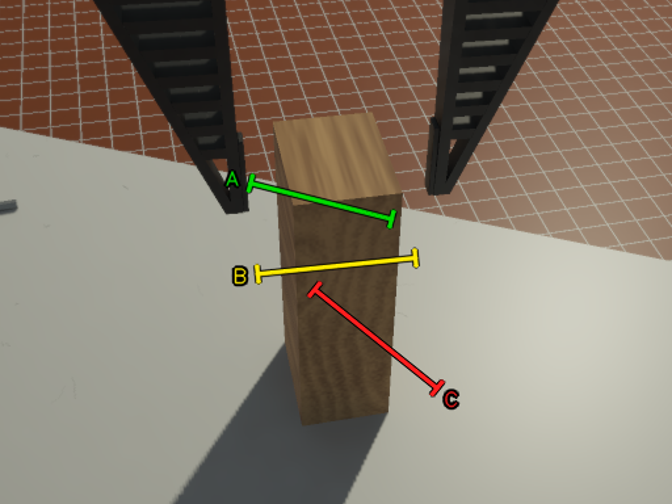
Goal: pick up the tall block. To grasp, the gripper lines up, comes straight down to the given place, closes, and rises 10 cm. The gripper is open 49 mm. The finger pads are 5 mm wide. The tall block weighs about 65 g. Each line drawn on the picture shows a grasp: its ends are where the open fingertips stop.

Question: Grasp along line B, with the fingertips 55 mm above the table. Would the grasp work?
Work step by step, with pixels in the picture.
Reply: Open fingertips: [257, 274] and [415, 257]
Way in: clear.
The fingers overlap it by 40 mm from their tips.
Width at the pads: 29 mm
Once gripped, the pads press on it head-on.
Weight: about 65 g
Center of mass: [334, 278], 3 mm horizontally from the middle of where it's gripped
The pads can hold that.
Answer: Yes
